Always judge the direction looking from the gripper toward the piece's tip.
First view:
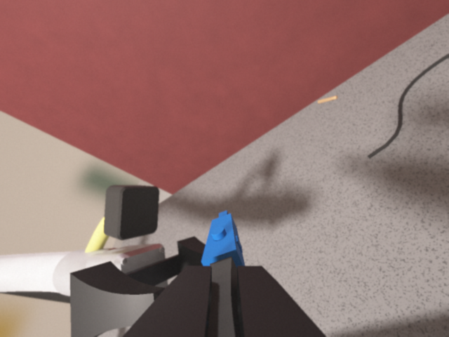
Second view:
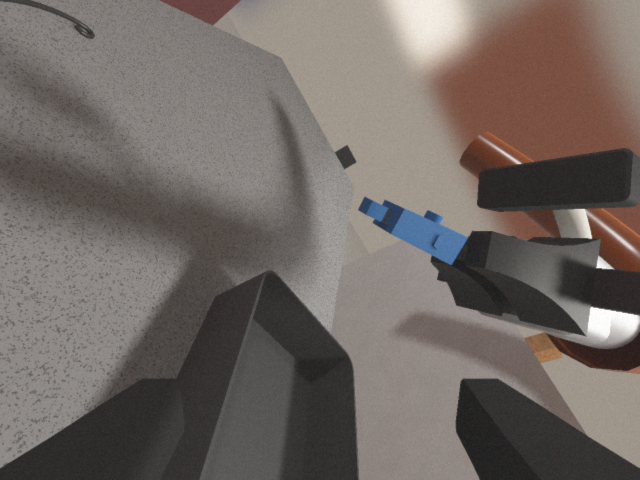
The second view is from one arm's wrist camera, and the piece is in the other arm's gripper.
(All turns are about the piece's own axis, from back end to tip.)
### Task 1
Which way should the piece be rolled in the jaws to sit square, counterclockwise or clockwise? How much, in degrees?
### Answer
21.7° clockwise
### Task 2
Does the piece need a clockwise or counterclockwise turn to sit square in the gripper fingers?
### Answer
clockwise
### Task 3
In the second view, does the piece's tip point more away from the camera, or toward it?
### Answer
toward
